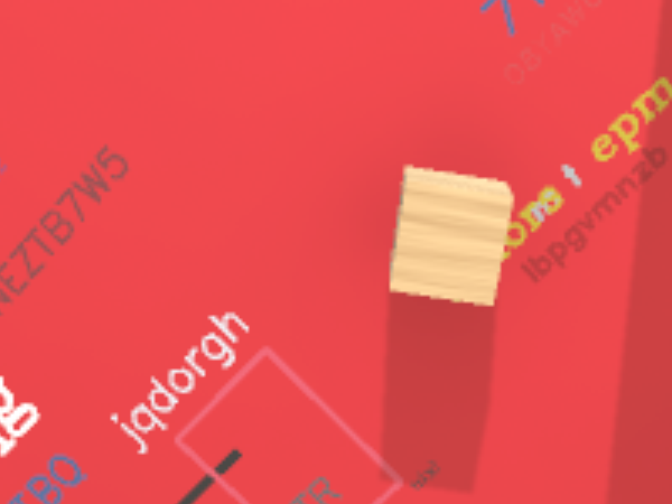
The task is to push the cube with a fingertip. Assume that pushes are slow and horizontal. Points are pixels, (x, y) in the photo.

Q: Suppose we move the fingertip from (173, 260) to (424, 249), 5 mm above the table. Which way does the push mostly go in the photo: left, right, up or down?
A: right

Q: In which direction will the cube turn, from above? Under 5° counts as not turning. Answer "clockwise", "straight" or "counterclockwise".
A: counterclockwise
